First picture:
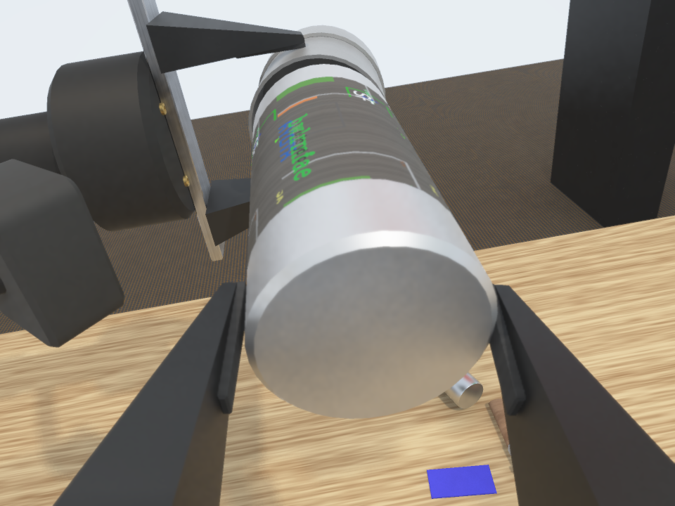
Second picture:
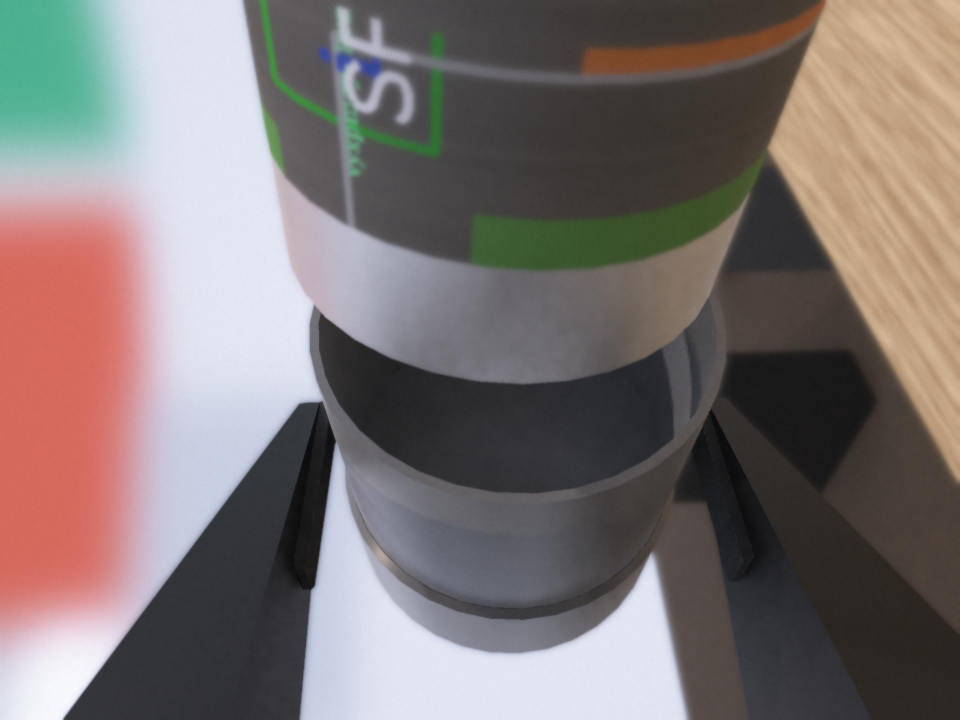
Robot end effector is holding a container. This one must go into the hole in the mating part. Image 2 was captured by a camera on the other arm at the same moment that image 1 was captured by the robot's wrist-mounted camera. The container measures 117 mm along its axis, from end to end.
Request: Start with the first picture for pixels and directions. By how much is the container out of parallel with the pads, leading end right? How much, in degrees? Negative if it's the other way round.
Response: -7
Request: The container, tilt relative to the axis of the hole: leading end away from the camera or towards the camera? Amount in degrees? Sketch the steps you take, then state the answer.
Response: Leading end at [323, 133]
50 mm back along its center line: [337, 194]
If it were straight, that would be at [320, 186]
The difference has a component of 6.4 px away from the camera
At about 2.81 px/mm, that's 6.4 / 2.81 = 2.3 mm
Its back end leans asin(2.3 / 50) = 3° that way, so its leading end points towards the camera
So: towards, 3 deg
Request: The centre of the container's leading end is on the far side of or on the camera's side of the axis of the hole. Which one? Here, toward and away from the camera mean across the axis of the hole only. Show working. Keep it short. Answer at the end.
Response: The first picture: leading end at [323, 133], hole at [319, 129]
The second picture: leading end at [501, 235], hole at [516, 313]
Let g be the gap along the axis, d the offset away from the first picture's camera, and s the offset to the right in the first picture
s ≈ 1.6 mm
In the first picture it looks 1.8 mm out along the axis: 0.32 g + 0.95 d - 0.01 s = 1.8
In the second picture it looks 10.4 mm out along the axis: 0.65 g - 0.09 d + 0.76 s = 10.4
Solving: g = 13.8 mm, d = -2.7 mm
So: camera's side
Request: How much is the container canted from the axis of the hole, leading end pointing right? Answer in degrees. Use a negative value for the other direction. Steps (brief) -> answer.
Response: Leading end at [323, 133]
50 mm back along its center line: [337, 194]
If it were straight, that would be at [320, 186]
The difference has a component of 18.4 px right
At about 3.09 px/mm, that's 18.4 / 3.09 = 6.0 mm
Its back end leans asin(6.0 / 50) = 7° that way, so its leading end points left
So: -7
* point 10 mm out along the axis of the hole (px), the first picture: [318, 137]
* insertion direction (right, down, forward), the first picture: [0.00, -0.54, 0.84]
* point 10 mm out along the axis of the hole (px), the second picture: [518, 266]
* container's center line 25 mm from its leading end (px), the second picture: [519, 50]
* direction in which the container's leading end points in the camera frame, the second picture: [-0.06, 0.68, 0.73]
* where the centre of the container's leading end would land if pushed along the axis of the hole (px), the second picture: [499, 302]
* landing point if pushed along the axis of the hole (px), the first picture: [323, 123]
